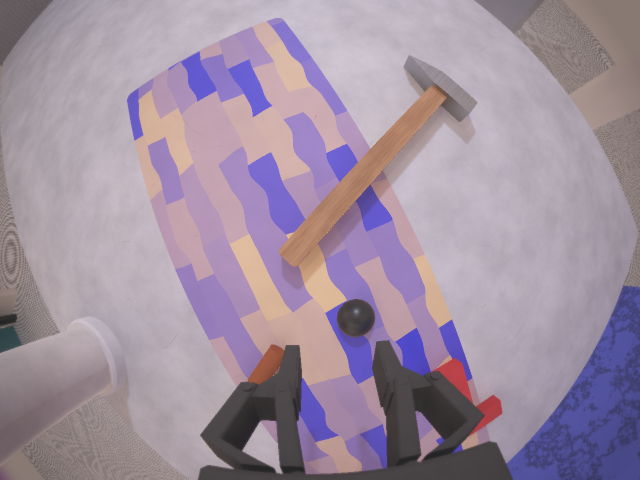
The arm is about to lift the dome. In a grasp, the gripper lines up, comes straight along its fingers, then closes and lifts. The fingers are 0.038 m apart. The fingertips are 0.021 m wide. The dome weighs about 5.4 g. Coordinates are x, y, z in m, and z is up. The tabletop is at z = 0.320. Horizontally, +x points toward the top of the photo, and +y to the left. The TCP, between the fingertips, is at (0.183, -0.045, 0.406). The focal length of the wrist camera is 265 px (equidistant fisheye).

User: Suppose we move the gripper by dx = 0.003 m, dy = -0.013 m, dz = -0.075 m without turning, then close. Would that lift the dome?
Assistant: No.
